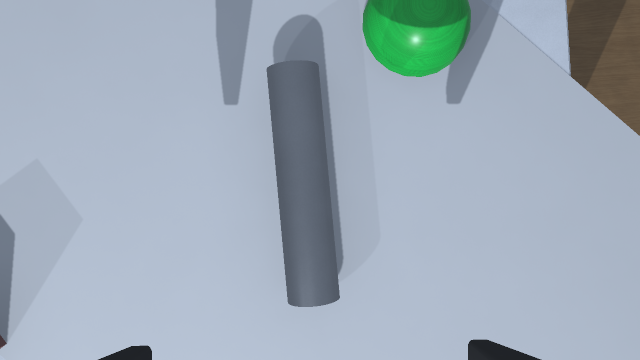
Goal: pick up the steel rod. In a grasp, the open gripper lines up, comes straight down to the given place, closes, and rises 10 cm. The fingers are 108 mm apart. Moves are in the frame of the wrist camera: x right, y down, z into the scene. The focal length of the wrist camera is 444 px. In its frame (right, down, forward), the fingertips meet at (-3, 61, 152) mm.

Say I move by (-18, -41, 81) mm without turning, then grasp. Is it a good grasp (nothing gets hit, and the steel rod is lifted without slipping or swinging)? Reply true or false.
true

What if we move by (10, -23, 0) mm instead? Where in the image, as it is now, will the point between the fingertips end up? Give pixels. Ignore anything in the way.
(341, 291)

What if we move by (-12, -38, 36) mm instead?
(285, 234)
